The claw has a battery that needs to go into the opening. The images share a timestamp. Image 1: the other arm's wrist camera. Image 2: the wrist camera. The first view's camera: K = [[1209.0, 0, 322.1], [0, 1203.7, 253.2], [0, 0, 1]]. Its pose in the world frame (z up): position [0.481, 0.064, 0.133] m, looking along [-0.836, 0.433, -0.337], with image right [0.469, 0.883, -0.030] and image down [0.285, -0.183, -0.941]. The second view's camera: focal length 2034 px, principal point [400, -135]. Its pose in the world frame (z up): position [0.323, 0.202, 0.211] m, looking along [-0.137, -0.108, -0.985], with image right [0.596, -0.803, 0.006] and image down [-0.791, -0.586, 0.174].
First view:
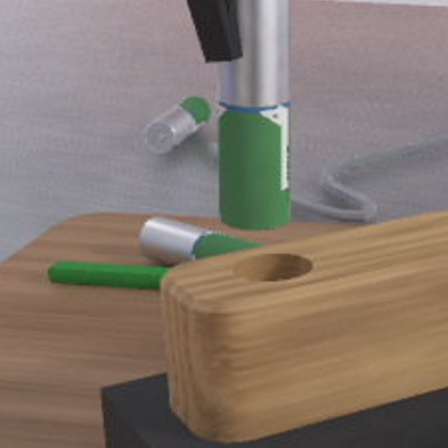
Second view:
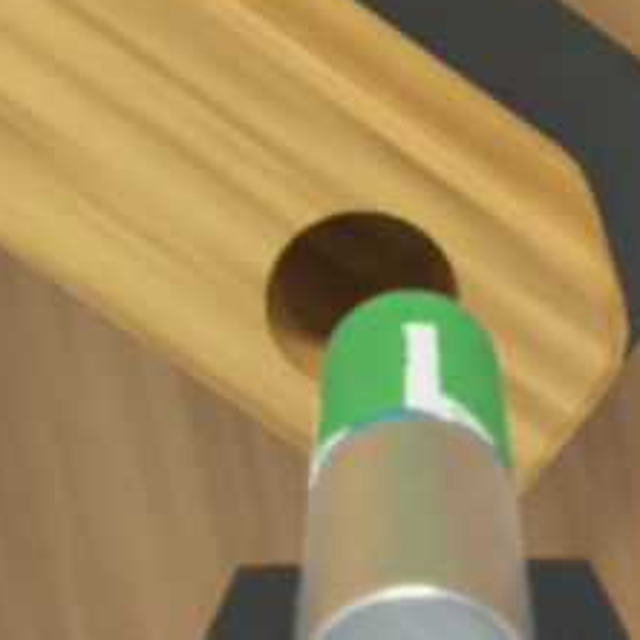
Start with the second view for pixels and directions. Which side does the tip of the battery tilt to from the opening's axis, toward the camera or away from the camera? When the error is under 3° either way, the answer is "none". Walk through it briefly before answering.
If it were straight, the battery would be seen about 24° from end-on
It's seen about 22° from end-on
Its back end leans 24 - 22 = 2° toward the camera, so its tip points away from the camera
Answer: none

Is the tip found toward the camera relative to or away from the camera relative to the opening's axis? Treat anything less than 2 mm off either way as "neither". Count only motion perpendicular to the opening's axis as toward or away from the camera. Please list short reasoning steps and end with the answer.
The second view: tip at [410, 374], opening at [362, 303]
The first view: tip at [255, 220], opening at [272, 266]
Let g be the gap along the axis, d the offset away from the second view's camera, and s the offset to the right in the second view
s ≈ 4.0 mm
In the second view it looks 5.5 mm out along the axis: 0.38 g + 0.93 d - 0.03 s = 5.5
In the first view it looks 9.7 mm out along the axis: 0.94 g + 0.17 d - 0.3 s = 9.7
Solving: g = 11.3 mm, d = 1.4 mm
Answer: neither
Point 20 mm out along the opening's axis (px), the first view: [268, 174]
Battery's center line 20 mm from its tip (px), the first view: [254, 124]
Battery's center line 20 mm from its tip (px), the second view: [412, 481]
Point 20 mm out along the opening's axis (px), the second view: [358, 404]
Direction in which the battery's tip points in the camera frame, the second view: [0.00, -0.13, 0.99]
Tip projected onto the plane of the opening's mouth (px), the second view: [409, 318]
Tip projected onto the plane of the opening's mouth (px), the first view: [257, 272]
